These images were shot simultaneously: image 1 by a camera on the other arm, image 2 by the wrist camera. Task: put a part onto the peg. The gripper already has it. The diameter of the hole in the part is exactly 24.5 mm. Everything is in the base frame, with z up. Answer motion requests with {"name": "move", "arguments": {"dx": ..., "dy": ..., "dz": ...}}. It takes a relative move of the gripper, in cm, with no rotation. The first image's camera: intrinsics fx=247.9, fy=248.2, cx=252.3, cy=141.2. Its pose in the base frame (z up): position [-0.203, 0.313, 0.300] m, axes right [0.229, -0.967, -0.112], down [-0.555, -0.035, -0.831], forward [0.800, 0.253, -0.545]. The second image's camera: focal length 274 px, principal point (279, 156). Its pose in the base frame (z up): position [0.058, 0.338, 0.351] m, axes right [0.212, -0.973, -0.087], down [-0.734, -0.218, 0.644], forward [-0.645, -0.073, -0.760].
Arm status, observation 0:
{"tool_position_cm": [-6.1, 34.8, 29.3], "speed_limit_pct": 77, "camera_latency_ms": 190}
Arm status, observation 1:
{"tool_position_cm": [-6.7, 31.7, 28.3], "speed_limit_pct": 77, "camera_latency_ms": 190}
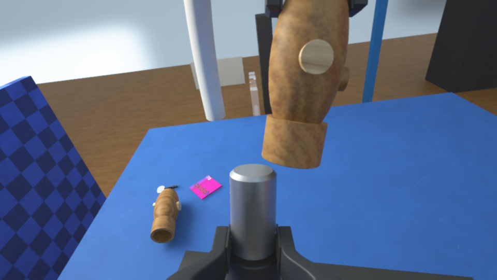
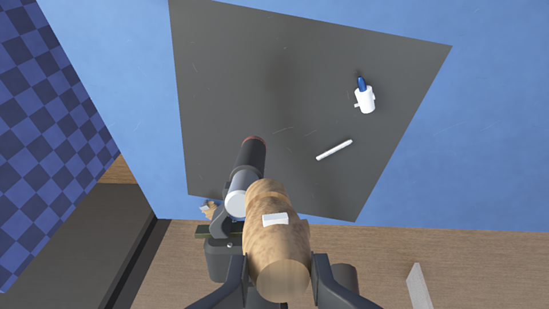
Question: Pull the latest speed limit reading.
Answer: 77%
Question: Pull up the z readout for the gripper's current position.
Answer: 28.3 cm
